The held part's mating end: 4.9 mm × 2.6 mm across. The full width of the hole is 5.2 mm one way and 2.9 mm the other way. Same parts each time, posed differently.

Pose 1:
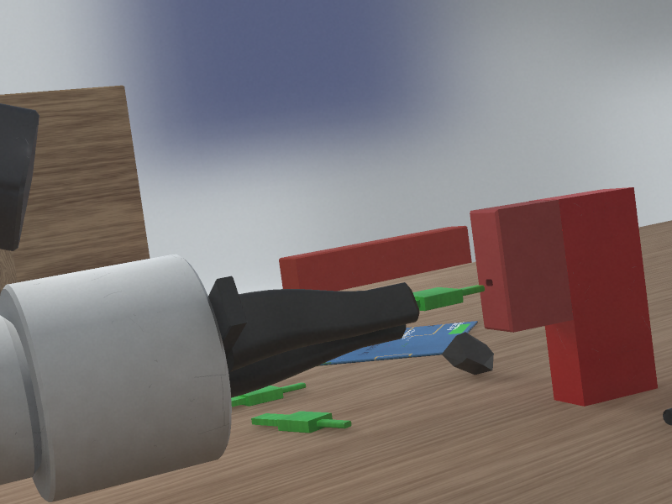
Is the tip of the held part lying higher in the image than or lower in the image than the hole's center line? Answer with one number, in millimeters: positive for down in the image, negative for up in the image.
1
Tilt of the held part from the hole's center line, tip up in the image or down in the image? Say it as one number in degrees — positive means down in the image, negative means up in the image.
-1
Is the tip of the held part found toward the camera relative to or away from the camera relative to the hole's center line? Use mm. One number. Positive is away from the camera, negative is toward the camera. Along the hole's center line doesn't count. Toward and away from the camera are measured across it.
-3
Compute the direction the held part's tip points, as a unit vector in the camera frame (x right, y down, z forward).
[0.82, -0.15, 0.56]

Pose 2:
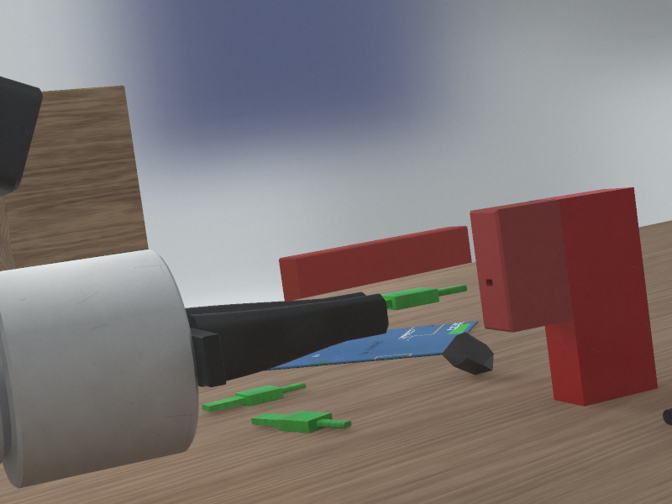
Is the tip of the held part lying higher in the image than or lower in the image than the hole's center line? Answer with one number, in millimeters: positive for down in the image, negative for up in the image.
0
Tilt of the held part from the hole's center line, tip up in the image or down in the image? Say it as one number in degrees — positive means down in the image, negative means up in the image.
0
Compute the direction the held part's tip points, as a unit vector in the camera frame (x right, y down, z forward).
[0.90, -0.15, 0.40]

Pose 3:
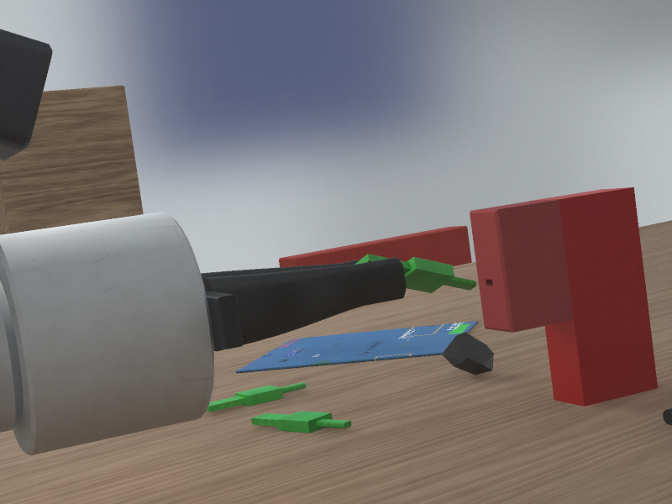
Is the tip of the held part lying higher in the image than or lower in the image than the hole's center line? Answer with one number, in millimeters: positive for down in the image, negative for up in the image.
0
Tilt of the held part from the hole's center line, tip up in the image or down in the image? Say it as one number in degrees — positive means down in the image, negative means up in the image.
17
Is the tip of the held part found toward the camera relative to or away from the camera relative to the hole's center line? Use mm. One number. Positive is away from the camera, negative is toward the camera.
-3
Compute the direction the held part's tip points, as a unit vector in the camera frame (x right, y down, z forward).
[0.82, 0.17, 0.55]

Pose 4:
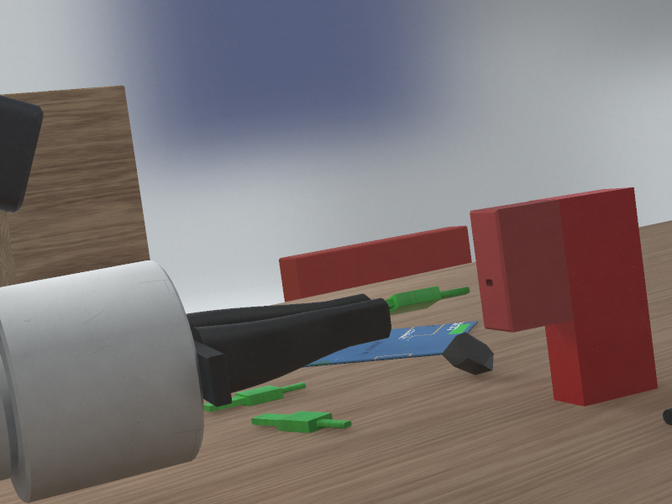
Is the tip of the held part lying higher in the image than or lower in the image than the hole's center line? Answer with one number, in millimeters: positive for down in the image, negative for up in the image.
1
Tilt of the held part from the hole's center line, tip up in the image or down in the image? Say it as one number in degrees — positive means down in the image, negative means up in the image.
0
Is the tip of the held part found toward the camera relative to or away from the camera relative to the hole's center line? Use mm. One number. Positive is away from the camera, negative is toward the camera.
0
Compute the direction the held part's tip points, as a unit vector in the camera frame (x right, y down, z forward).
[0.91, -0.15, 0.40]

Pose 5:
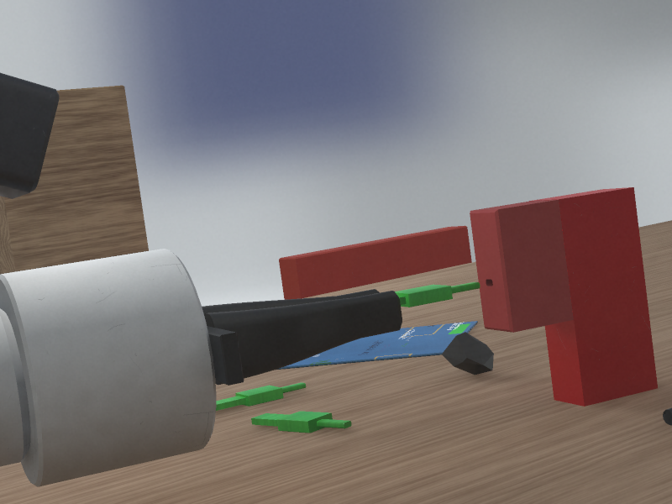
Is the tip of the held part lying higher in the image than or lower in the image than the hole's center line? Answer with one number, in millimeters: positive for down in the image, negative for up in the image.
0
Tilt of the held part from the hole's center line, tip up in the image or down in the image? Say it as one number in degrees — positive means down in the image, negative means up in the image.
0
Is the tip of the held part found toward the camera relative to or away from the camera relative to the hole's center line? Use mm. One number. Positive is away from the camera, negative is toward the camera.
0
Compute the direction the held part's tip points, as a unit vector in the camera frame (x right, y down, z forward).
[0.91, -0.15, 0.40]

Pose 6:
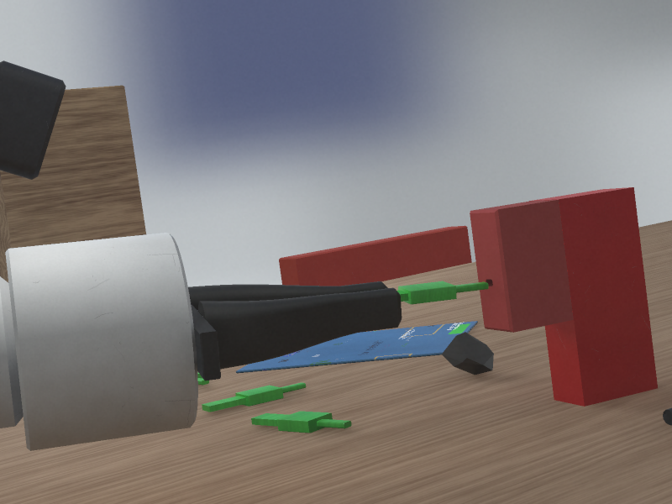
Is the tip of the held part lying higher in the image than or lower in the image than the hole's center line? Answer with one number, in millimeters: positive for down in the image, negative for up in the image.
1
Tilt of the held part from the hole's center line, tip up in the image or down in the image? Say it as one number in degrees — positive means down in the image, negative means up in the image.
4
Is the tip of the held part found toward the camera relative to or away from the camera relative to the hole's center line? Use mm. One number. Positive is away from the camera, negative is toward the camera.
-1
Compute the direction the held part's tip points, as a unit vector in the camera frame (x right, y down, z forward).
[0.96, -0.10, 0.27]

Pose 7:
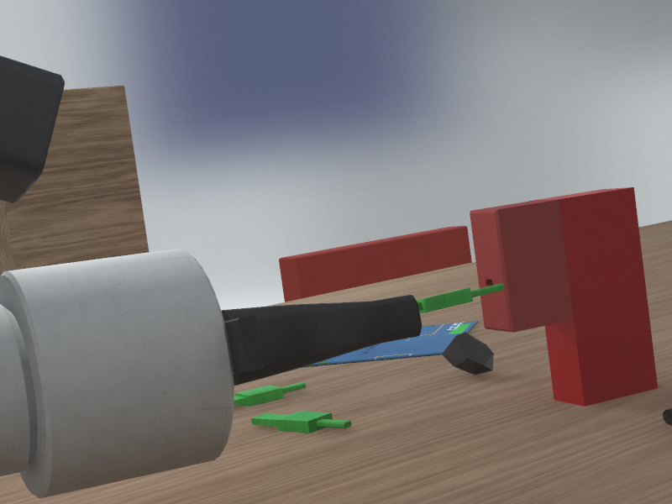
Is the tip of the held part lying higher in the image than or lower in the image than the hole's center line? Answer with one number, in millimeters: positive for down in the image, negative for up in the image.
2
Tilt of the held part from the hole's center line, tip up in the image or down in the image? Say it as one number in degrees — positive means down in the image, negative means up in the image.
-2
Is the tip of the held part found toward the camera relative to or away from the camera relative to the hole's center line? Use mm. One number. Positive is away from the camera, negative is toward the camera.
-23
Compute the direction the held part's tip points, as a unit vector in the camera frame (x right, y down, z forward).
[0.93, -0.20, 0.29]

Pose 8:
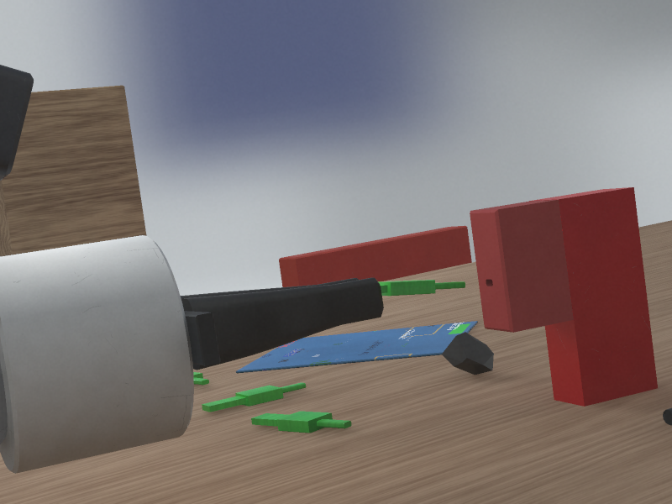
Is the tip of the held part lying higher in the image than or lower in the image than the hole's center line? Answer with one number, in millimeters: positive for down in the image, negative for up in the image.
-1
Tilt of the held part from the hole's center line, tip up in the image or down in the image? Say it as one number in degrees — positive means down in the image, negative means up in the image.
7
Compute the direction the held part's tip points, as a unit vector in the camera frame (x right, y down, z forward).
[0.93, -0.04, 0.36]
